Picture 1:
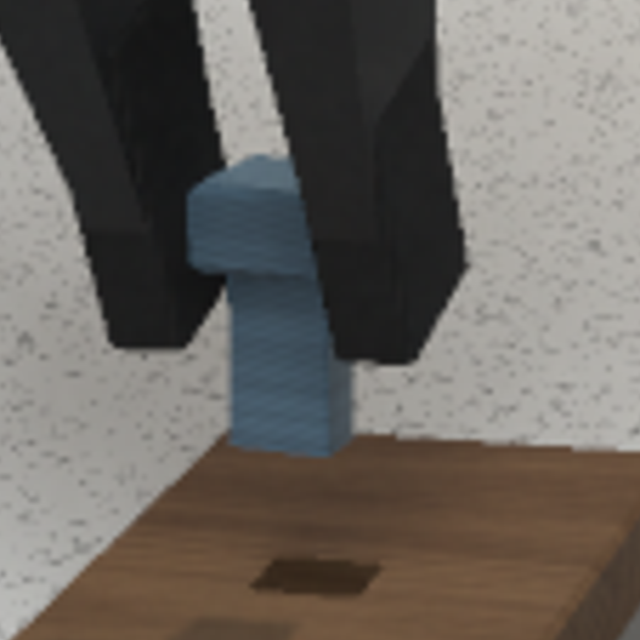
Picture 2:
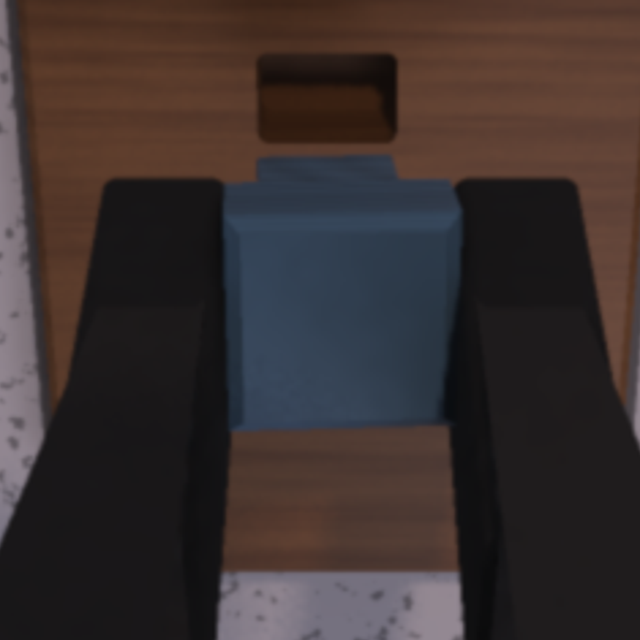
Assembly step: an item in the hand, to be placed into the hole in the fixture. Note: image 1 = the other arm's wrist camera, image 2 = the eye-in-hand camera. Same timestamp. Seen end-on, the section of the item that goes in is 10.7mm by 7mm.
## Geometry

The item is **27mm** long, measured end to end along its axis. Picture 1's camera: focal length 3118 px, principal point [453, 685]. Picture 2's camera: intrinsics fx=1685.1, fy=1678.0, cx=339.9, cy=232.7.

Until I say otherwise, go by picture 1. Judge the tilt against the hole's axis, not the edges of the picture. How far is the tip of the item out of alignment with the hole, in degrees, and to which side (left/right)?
5 degrees, left
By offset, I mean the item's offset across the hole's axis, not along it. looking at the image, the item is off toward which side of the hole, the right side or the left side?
the left side
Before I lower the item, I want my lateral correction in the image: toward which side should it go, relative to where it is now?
The right.
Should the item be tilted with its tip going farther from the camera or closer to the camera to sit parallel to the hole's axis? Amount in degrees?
farther, 4 degrees
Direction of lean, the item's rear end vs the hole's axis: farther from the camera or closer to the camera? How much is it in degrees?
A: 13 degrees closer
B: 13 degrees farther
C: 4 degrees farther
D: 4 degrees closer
C
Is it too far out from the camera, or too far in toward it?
Too far in toward the camera, 2 mm.
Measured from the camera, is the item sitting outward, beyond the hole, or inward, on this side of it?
Inward
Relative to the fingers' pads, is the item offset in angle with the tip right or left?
left
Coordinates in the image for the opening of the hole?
[316, 576]
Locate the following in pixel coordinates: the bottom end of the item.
[292, 441]
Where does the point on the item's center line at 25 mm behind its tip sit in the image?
[289, 194]
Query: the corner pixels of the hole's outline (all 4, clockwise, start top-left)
[278, 555], [386, 563], [356, 598], [246, 589]
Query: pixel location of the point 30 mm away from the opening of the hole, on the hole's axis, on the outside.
[287, 299]
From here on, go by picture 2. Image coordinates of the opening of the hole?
[327, 98]
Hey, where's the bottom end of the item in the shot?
[325, 198]
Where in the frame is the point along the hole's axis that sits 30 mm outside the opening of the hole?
[324, 247]
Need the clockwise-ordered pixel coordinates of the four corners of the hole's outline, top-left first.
[255, 52], [398, 52], [396, 144], [257, 144]
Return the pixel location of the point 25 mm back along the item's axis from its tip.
[342, 317]
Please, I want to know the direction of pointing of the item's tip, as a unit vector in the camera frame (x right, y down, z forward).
[-0.05, -0.33, 0.94]
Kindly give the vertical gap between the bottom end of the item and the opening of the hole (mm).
16 mm
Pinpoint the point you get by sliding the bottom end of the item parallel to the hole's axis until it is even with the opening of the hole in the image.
[326, 124]
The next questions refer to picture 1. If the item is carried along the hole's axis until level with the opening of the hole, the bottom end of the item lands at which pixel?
[307, 586]
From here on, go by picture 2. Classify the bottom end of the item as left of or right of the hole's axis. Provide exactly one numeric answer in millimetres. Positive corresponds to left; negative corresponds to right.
0
